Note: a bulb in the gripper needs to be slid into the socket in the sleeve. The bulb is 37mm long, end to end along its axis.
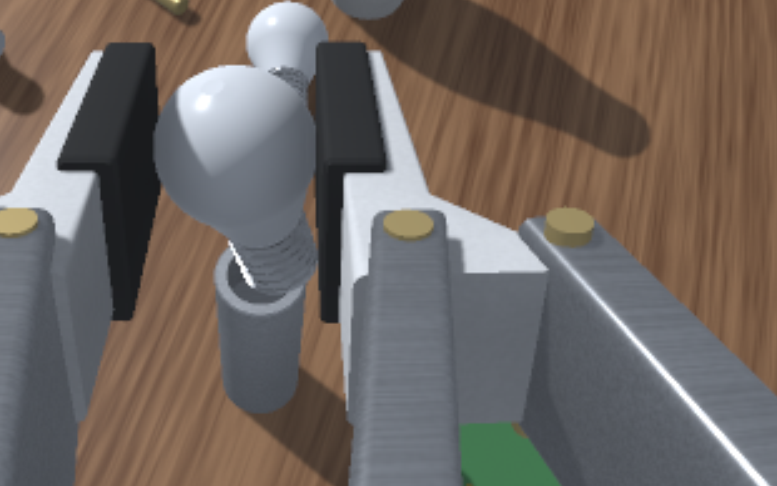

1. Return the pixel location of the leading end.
(281, 265)

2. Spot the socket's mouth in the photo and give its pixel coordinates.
(260, 274)

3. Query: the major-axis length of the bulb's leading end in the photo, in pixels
75

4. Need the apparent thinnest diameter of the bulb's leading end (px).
56

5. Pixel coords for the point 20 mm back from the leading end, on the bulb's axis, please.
(246, 176)

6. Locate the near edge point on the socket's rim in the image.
(259, 304)

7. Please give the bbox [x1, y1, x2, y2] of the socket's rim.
[226, 245, 294, 304]

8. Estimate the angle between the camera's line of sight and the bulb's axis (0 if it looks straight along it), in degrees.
41

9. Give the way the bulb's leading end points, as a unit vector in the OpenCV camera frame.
[0.24, 0.73, 0.64]

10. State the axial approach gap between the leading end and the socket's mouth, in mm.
28.3

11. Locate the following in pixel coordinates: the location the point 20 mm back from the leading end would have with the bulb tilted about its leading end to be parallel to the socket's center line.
(285, 194)

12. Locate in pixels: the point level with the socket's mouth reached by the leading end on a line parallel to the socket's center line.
(278, 342)

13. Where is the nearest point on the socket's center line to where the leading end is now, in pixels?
(261, 190)

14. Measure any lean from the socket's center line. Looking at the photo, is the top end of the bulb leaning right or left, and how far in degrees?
Left, 15°

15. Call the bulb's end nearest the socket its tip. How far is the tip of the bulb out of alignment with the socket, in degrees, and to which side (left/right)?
15 degrees, right

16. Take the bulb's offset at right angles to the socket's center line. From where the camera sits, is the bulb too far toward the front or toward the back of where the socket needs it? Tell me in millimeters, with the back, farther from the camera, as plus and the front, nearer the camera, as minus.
-13.6 mm

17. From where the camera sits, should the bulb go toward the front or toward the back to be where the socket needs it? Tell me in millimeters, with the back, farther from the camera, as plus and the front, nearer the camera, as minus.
+13.6 mm

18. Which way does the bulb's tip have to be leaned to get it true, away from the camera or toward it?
Away

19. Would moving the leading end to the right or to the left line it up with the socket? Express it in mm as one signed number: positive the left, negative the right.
3.5

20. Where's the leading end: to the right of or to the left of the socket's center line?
Right
